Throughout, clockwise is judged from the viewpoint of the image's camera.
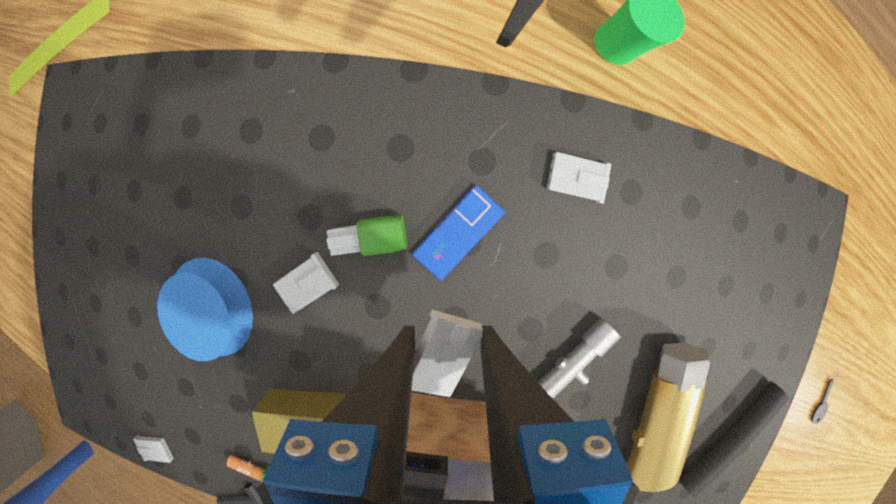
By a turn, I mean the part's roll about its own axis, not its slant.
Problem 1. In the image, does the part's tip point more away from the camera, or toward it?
away

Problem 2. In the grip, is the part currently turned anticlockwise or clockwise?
anticlockwise

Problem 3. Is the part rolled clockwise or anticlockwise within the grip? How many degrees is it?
anticlockwise, 23°
